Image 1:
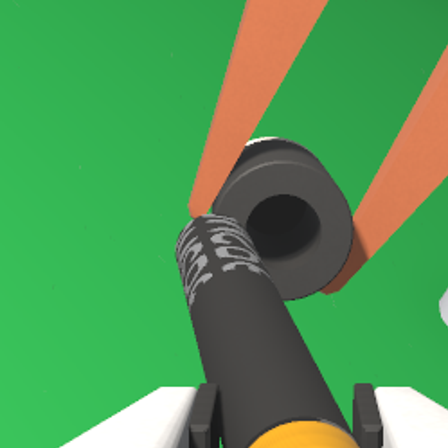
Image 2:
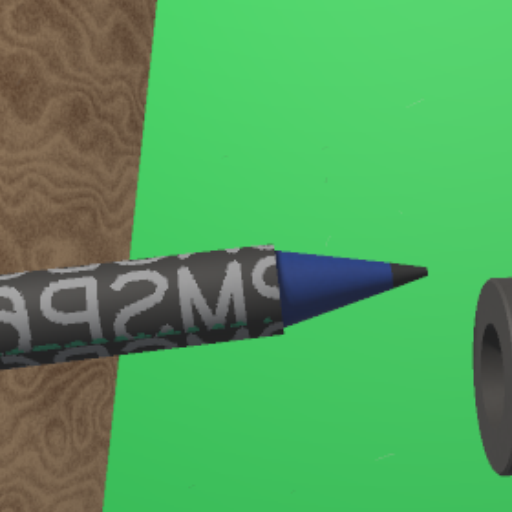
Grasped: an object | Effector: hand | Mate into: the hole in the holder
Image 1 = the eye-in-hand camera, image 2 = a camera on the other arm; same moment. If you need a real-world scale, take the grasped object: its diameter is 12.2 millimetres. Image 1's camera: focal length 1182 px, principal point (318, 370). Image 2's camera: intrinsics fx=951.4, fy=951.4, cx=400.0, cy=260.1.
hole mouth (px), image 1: (283, 232)
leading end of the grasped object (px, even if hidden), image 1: (203, 224)
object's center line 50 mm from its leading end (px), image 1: (233, 303)
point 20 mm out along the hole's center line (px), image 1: (290, 254)
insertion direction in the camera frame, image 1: [-0.09, -0.29, 0.95]
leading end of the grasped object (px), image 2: (427, 271)
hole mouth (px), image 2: (492, 375)
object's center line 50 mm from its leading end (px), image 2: (47, 316)
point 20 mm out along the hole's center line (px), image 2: (340, 382)
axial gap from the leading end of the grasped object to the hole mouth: 7.6 mm
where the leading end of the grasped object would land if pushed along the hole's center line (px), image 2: (481, 270)
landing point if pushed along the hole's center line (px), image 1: (203, 216)
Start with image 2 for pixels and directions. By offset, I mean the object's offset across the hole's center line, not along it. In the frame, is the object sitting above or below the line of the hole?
Above
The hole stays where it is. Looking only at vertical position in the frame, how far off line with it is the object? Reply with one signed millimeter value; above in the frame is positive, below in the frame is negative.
+14.3 mm
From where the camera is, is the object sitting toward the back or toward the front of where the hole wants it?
back
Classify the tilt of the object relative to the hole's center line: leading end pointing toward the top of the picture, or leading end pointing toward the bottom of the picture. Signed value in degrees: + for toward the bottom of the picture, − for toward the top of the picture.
-5
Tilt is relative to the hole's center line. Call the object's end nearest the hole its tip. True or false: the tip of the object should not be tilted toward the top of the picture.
True
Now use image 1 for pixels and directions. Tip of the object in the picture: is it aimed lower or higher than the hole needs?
higher
